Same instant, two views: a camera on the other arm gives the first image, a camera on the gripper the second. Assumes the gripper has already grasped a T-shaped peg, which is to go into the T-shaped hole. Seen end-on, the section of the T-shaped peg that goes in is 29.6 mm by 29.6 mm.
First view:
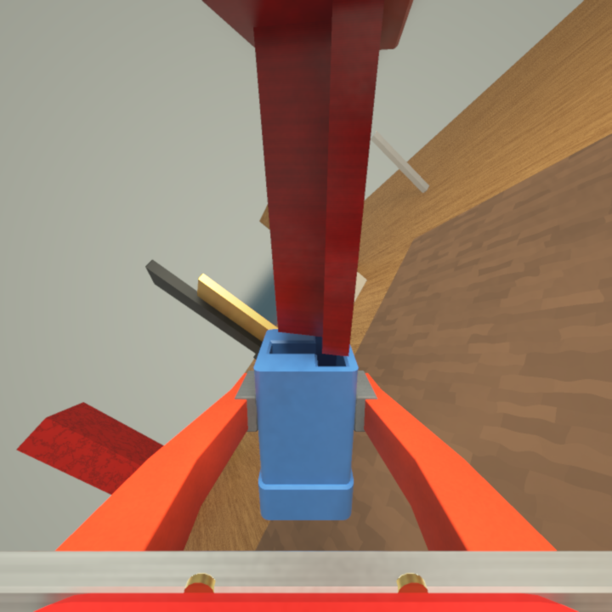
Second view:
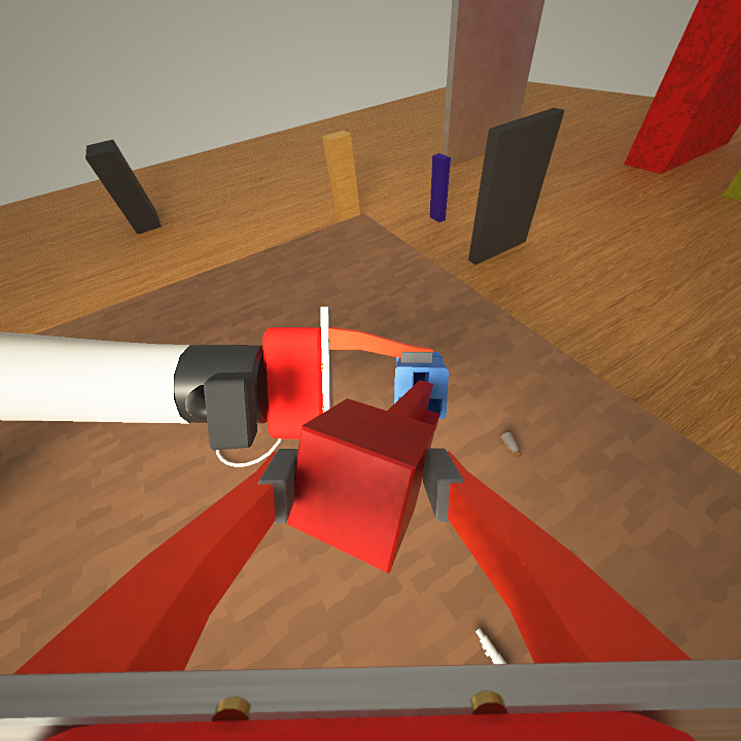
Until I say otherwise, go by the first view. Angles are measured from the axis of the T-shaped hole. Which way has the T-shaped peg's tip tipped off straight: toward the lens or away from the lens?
Away from the lens, by 13°.
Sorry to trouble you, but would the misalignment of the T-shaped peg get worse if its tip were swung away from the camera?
Yes
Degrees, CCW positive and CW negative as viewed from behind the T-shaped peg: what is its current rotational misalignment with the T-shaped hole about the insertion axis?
-11°
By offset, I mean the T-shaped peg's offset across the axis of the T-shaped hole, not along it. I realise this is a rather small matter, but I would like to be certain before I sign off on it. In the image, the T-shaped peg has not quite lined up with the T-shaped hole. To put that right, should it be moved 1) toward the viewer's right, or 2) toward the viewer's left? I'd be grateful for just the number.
2
